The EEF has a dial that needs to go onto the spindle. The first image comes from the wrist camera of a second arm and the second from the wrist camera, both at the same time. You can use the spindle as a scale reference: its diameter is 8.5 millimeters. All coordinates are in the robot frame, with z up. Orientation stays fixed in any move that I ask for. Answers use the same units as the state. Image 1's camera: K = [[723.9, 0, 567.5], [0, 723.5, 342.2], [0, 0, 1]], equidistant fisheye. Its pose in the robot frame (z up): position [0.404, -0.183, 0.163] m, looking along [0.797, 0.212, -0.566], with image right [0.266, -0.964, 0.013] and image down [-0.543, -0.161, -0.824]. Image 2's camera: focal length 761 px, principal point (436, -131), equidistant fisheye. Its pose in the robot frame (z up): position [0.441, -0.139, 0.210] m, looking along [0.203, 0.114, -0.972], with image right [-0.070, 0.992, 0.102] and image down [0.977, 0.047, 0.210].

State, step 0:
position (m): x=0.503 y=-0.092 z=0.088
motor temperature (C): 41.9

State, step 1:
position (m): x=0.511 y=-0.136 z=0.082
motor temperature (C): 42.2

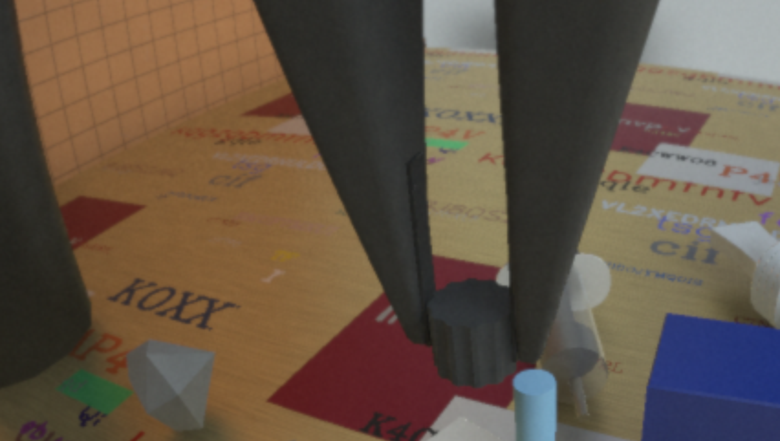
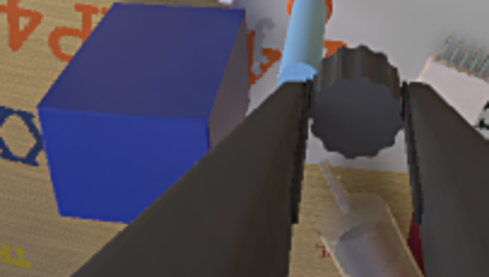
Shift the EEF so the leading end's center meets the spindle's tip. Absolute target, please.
x=0.513 y=-0.147 z=0.078
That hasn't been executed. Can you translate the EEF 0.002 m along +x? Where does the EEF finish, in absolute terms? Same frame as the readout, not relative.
x=0.513 y=-0.136 z=0.082
